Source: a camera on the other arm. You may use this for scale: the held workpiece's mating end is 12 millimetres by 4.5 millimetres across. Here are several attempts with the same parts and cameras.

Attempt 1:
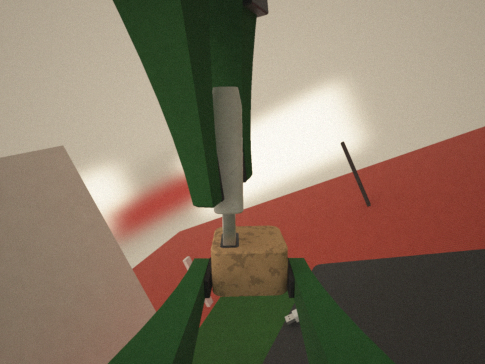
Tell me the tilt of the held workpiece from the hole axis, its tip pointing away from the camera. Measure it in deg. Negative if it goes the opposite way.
0

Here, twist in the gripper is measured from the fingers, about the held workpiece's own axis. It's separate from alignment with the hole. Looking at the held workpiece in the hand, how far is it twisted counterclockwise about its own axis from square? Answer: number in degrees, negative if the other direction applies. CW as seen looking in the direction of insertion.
25

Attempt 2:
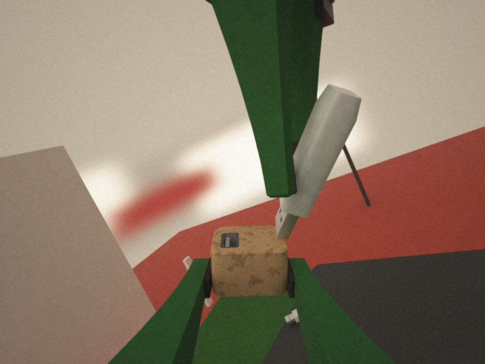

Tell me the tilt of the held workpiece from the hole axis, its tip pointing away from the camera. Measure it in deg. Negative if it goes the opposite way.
20

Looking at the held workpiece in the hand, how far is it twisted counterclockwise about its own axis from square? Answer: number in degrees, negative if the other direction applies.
31

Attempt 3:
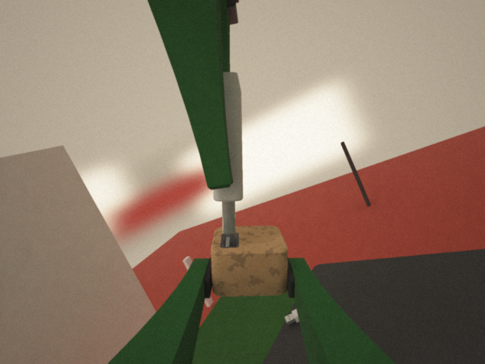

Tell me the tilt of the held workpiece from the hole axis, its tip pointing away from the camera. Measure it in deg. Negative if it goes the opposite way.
0

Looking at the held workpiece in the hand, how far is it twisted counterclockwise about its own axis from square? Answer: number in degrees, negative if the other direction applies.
3

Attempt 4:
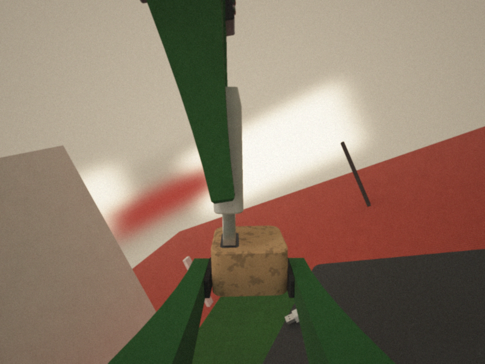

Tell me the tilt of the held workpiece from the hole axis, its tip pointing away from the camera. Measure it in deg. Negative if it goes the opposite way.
0

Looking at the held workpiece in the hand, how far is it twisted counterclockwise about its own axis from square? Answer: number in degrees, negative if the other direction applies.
0

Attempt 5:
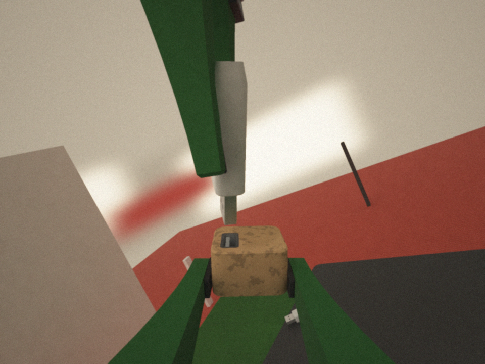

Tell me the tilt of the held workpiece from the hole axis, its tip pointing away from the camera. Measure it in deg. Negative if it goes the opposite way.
13

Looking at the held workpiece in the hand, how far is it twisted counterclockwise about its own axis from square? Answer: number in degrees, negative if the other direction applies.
21

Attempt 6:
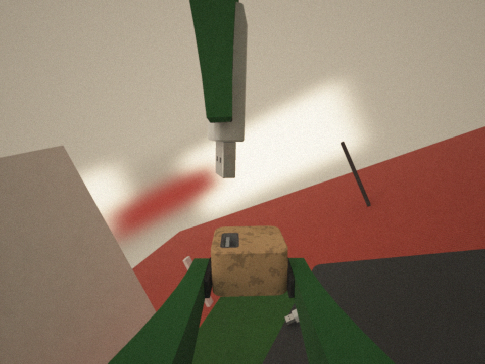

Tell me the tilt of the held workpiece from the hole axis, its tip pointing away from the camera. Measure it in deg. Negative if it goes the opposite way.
0

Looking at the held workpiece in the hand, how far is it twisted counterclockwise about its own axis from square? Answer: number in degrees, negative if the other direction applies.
16

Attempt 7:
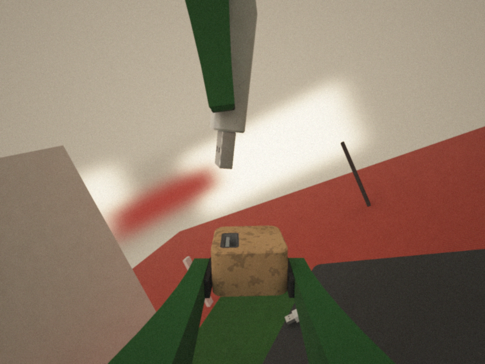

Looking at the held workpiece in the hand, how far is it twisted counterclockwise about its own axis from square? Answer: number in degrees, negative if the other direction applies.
11

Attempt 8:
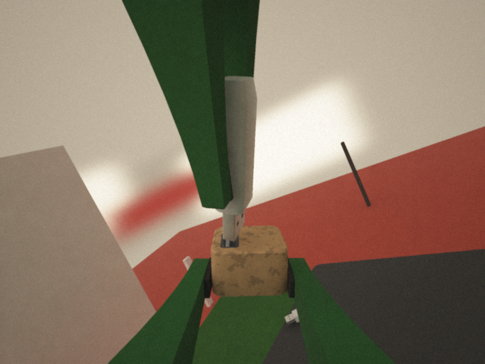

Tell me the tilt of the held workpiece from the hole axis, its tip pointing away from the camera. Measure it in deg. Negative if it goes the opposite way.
16

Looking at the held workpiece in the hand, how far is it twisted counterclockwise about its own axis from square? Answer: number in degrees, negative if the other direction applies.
0
